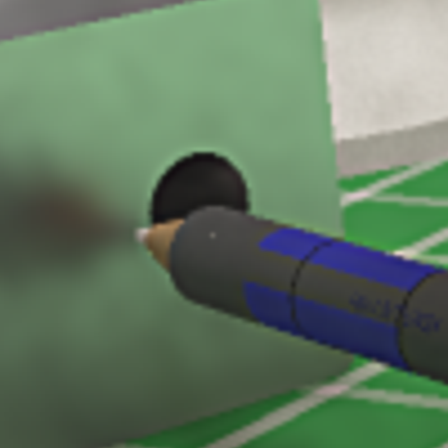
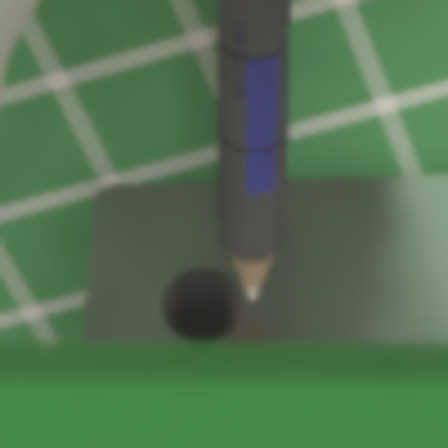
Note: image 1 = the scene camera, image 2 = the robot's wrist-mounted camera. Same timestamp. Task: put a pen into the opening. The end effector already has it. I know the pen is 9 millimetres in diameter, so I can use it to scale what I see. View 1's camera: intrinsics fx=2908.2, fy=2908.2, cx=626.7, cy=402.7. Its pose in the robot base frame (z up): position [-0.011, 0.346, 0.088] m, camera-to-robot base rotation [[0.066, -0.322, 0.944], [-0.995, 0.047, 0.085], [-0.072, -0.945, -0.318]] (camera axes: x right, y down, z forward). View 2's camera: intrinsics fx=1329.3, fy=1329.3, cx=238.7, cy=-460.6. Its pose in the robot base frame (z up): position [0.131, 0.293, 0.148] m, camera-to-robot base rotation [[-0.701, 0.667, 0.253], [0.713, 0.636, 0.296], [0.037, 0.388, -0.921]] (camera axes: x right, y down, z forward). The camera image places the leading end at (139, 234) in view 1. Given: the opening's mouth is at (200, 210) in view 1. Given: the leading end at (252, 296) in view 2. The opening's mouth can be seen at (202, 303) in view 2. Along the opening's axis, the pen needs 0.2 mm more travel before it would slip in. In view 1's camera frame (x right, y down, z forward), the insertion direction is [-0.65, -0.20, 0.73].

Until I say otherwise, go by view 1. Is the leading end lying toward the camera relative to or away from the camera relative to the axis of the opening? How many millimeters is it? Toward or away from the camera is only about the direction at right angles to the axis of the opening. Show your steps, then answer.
View 1: leading end at (139, 234), opening at (200, 210)
View 2: leading end at (252, 296), opening at (202, 303)
Let g be the gap along the axis, d the offset away from view 1's camera, and s the offset downward in view 1
s ≈ 3.7 mm
In view 1 it looks -4.7 mm out along the axis: 0.56 g + 0.83 d - 0.01 s = -4.7
In view 2 it looks 6.8 mm across the axis (right is positive): -0.89 d + 0.45 s = 6.8
Solving: g = 0.2 mm, d = -5.8 mm
Answer: toward, 5.8 mm

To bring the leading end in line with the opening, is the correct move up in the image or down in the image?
up
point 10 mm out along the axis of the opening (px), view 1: (259, 227)
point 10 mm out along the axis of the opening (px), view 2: (201, 251)
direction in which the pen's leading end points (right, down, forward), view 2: [0.00, 0.92, 0.38]
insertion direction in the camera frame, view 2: [0.00, 0.92, 0.39]
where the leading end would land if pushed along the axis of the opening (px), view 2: (252, 297)
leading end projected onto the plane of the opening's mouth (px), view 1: (138, 234)
